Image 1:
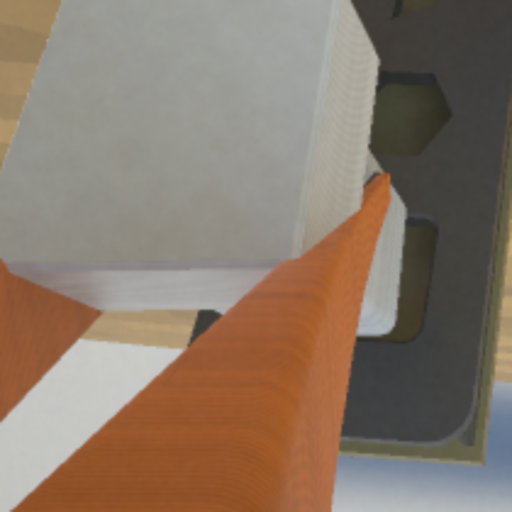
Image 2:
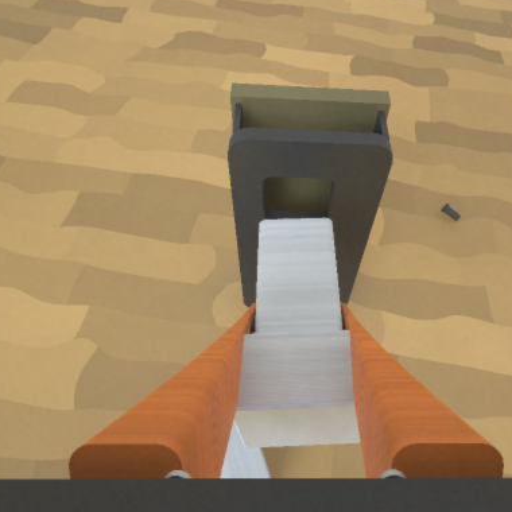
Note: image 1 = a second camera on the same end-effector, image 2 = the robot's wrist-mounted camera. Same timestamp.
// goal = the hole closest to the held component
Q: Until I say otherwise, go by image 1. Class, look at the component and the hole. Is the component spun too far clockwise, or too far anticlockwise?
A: anticlockwise
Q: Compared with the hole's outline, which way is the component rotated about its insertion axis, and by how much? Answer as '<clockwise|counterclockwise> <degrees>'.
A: counterclockwise 4
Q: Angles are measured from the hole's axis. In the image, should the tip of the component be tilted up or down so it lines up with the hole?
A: down
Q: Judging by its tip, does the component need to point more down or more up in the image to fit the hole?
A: down
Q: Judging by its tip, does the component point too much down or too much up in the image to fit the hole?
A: up
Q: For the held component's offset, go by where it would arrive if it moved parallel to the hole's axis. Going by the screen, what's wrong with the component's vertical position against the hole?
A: It's low
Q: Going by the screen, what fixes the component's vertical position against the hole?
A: Bring it higher
